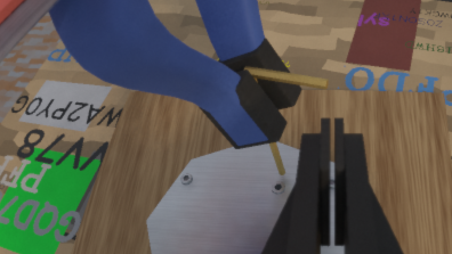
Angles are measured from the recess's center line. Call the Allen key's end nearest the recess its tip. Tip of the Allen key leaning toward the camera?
No

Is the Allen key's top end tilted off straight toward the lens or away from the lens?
Toward the lens, 8 degrees.

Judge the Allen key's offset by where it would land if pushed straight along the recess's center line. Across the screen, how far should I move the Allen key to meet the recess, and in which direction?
3.1 mm to the left

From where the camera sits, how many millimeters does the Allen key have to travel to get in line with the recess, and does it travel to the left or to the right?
3.1 mm, to the left

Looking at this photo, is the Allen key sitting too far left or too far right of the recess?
It's sitting too far right.

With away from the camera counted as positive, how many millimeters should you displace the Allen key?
-5.6 mm

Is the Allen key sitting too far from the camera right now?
Yes

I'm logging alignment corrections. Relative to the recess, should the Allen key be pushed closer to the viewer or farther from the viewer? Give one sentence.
It should be pushed closer to the viewer.

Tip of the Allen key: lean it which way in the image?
Left

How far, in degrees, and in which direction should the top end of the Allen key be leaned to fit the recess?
3° to the right

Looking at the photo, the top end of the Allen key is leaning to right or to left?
left
